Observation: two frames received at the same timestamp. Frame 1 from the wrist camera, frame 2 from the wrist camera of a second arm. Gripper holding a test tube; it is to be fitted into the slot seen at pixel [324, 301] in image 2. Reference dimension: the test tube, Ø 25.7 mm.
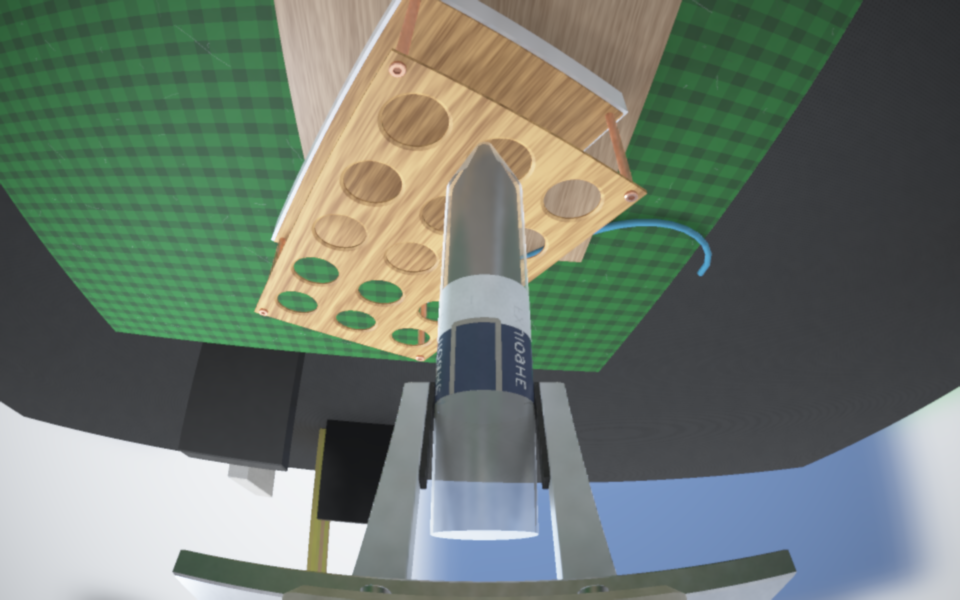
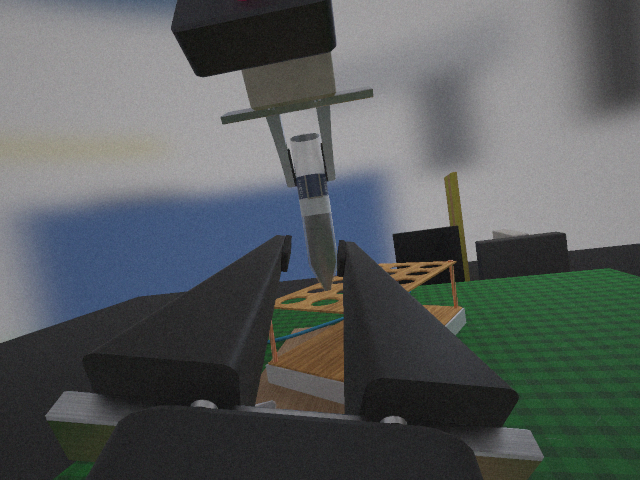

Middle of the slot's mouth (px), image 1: (500, 164)
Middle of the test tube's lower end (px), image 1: (484, 148)
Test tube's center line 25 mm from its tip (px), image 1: (484, 196)
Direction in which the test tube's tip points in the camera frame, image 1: [0.00, -0.85, 0.53]
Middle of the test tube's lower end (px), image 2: (327, 290)
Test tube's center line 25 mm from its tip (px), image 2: (323, 261)
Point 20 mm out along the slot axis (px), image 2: (321, 280)
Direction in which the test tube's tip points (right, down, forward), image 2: [0.15, 0.99, 0.06]
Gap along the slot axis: 15 mm
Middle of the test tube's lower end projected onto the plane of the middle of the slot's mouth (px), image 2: (330, 306)
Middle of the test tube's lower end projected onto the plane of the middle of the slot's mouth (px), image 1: (484, 123)
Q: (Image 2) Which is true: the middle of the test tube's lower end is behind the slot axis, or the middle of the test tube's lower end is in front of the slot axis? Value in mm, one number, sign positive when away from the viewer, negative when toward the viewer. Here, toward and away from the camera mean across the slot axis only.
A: -22
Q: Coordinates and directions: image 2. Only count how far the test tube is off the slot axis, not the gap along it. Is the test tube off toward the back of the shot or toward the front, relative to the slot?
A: Toward the front
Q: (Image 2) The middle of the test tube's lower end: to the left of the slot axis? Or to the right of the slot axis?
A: Right
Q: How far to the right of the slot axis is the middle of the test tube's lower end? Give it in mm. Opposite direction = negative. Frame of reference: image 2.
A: 4
